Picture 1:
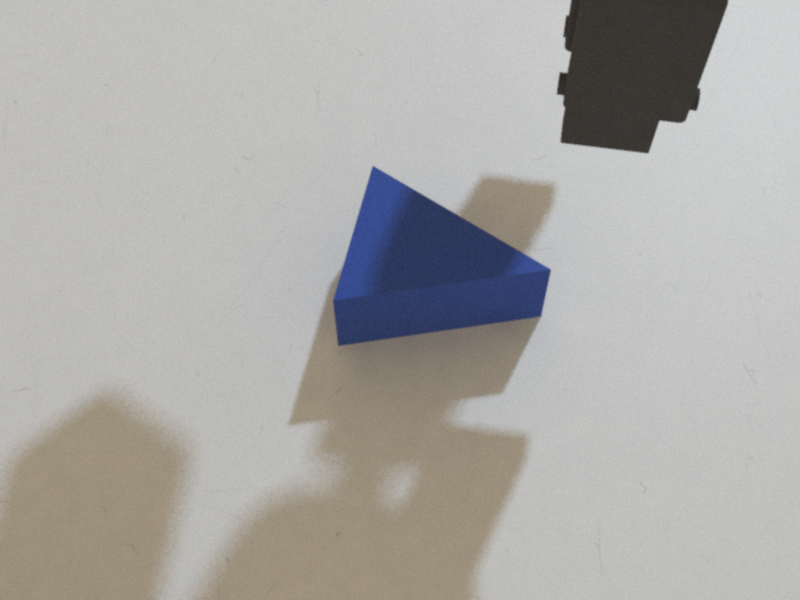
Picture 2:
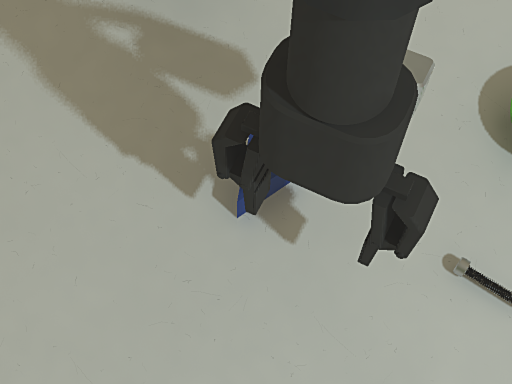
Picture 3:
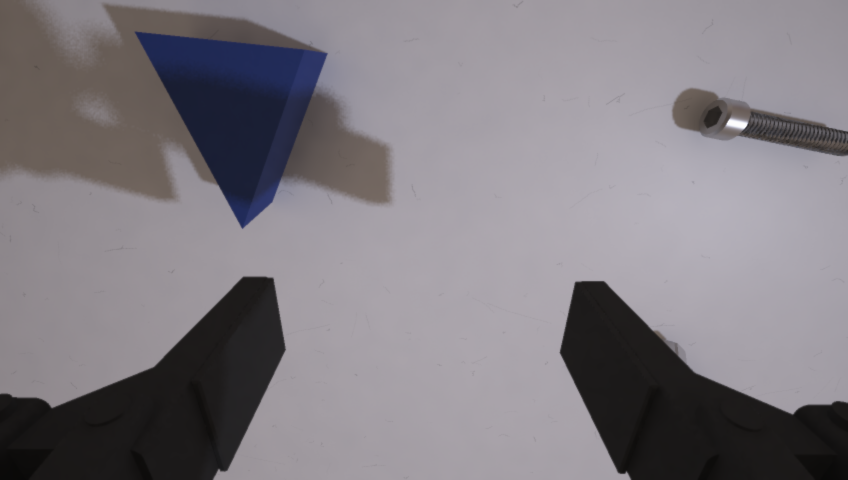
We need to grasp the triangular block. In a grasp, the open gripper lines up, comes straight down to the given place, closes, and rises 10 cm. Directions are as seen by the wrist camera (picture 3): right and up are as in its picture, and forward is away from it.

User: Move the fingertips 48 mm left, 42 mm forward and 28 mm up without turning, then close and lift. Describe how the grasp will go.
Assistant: It's held firmly, and lifts cleanly.

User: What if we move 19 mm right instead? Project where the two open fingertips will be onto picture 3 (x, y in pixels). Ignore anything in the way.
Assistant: (360, 314) and (645, 318)

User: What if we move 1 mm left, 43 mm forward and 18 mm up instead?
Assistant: (324, 238) and (517, 241)

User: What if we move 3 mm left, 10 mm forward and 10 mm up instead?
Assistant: (284, 268) and (541, 272)
